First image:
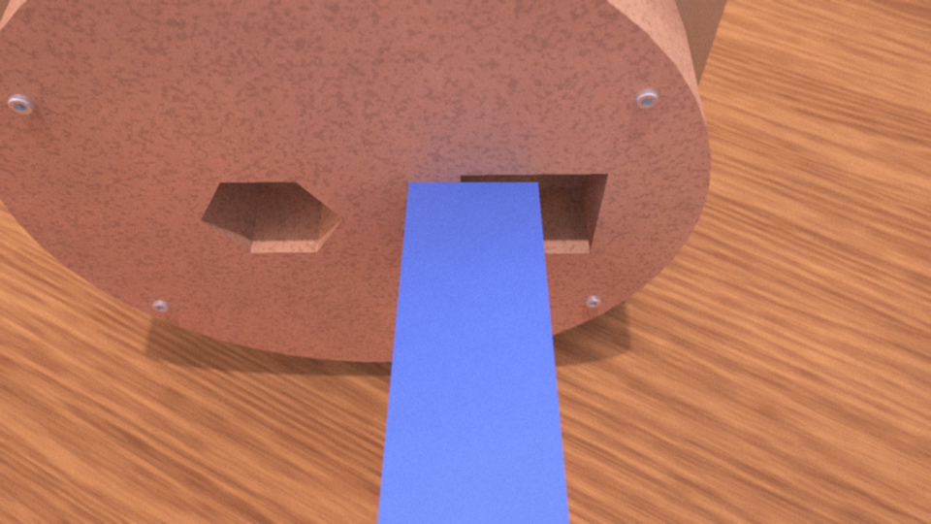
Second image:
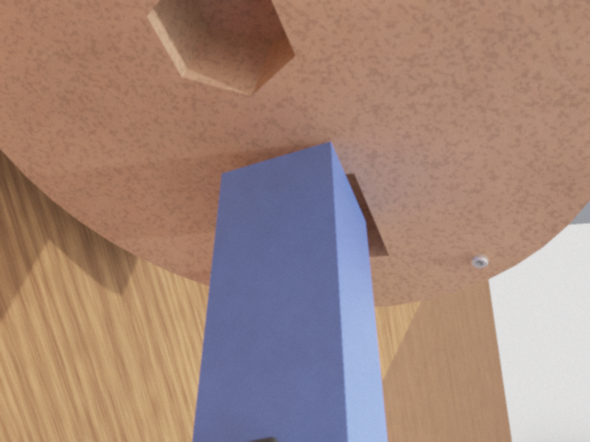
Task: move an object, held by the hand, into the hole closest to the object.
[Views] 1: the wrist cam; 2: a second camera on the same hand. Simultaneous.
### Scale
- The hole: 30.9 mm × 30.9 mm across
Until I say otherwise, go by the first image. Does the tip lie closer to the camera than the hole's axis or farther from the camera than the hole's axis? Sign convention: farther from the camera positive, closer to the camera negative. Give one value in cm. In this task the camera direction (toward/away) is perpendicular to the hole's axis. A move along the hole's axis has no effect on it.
-0.1
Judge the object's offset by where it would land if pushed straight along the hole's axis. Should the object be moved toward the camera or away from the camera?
away from the camera
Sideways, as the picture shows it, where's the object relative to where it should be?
Too far left
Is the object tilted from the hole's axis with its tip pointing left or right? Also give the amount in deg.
0 deg
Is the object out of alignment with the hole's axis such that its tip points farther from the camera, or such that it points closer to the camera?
farther
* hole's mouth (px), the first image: (529, 217)
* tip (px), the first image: (473, 230)
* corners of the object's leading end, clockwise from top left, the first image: (408, 182), (538, 182), (531, 273), (415, 273)
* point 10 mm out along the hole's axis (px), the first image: (532, 254)
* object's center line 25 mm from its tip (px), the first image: (473, 314)
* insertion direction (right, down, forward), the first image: [-0.01, -0.85, 0.53]
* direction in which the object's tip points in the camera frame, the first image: [0.00, -0.70, 0.72]
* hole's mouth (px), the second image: (315, 221)
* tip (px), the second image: (295, 198)
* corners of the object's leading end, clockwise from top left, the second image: (221, 173), (330, 141), (365, 221), (265, 247)
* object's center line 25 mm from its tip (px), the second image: (296, 275)
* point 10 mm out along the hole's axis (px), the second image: (307, 251)
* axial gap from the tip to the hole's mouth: 0.4 cm
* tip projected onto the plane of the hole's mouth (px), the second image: (299, 187)
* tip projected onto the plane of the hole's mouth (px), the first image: (473, 217)
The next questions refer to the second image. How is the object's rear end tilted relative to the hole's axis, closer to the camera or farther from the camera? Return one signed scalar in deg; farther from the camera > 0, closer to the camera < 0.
-8
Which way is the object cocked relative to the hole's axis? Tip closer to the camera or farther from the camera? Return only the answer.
farther
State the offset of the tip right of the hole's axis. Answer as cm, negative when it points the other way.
-0.6
